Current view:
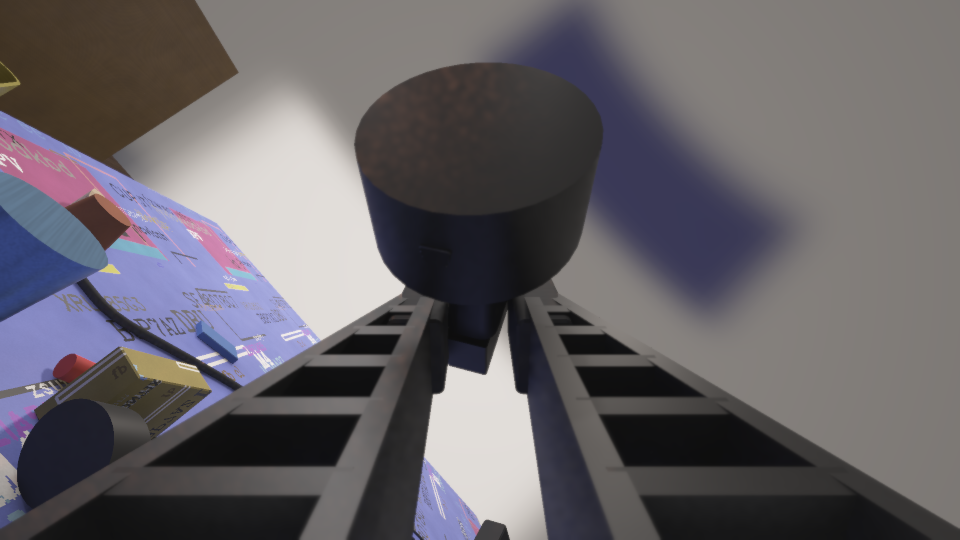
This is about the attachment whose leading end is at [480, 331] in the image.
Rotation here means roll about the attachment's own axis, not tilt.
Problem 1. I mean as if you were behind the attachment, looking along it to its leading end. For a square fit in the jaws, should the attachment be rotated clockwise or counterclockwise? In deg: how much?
Counterclockwise, 17°
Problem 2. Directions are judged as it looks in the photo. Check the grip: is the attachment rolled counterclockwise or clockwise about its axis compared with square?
Clockwise
